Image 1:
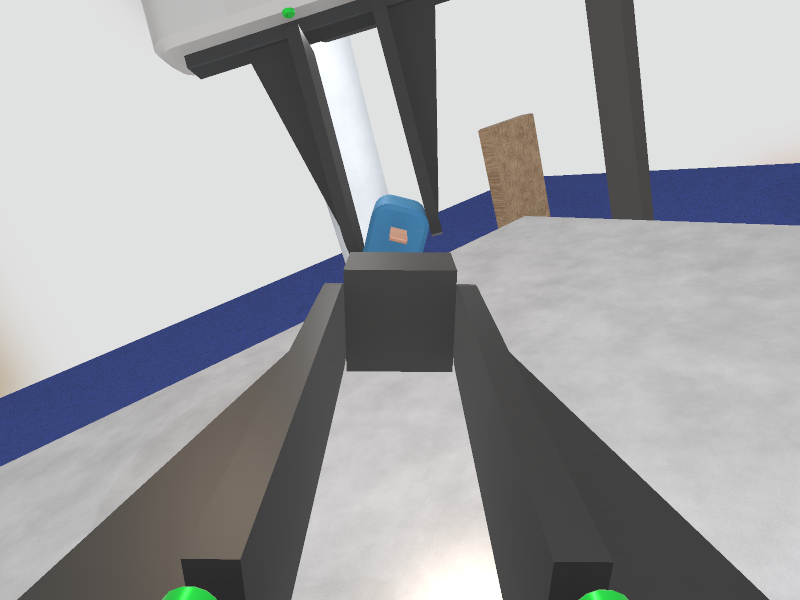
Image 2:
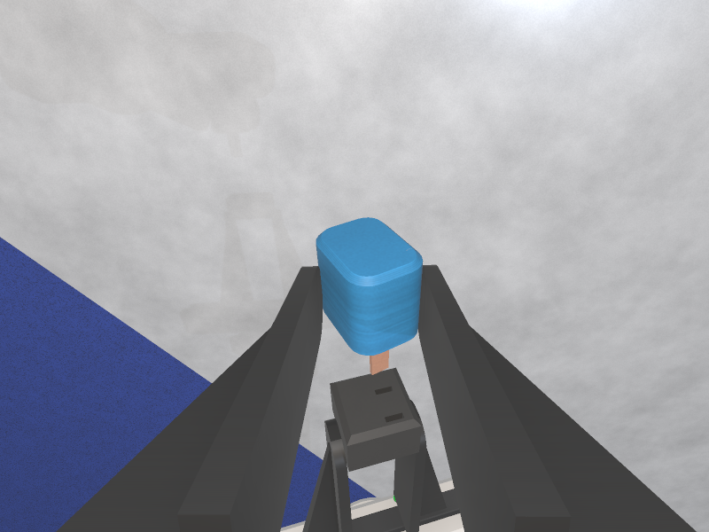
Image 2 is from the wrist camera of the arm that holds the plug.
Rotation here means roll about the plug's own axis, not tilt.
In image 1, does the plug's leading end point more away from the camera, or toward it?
Toward
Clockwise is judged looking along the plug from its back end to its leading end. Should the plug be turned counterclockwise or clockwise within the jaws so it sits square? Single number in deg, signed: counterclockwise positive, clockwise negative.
-29
